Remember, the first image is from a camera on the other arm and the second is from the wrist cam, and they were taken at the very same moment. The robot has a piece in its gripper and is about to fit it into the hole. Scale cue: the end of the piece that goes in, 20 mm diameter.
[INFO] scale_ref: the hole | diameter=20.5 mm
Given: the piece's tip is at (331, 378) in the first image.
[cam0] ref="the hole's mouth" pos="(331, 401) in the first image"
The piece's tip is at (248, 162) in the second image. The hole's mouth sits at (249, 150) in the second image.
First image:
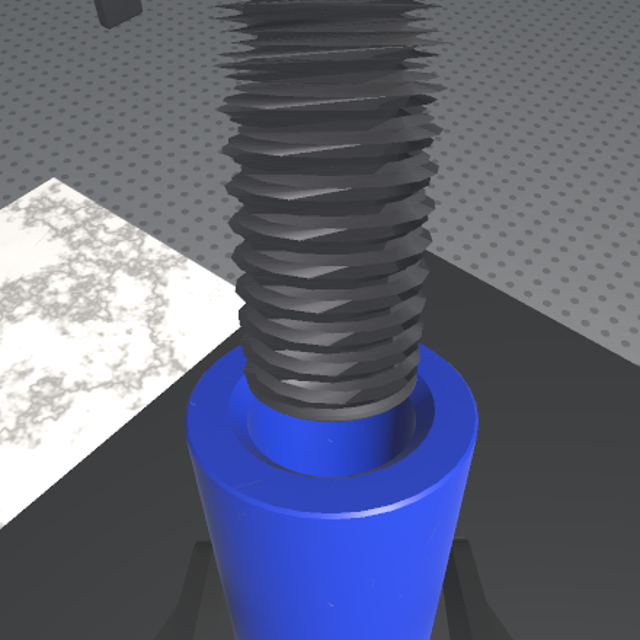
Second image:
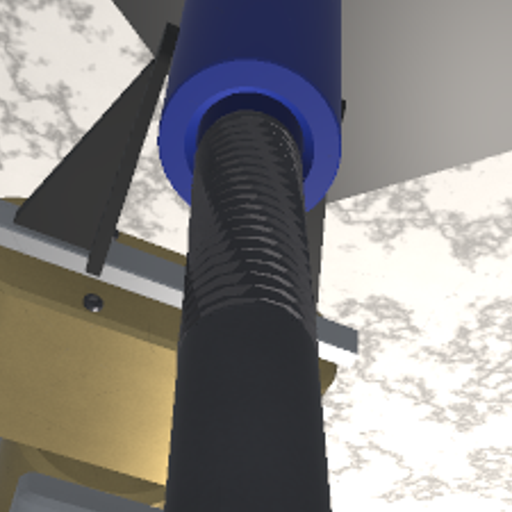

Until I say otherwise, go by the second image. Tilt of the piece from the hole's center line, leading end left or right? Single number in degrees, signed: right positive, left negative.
-3
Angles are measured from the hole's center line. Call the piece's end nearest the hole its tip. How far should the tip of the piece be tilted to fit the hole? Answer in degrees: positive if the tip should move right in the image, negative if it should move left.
+3°
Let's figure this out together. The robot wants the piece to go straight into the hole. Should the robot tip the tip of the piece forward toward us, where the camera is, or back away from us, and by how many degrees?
Forward toward us, 8 degrees.
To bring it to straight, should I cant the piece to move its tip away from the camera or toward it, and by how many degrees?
Tip toward the camera, 8°
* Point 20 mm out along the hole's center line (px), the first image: (330, 241)
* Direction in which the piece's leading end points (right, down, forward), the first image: [0.00, 0.82, 0.58]
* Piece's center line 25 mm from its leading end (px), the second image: (248, 229)
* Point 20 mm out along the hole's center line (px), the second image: (242, 215)
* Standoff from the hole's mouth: 3.7 mm
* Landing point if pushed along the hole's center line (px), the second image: (249, 151)
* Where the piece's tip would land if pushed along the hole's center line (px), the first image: (331, 402)
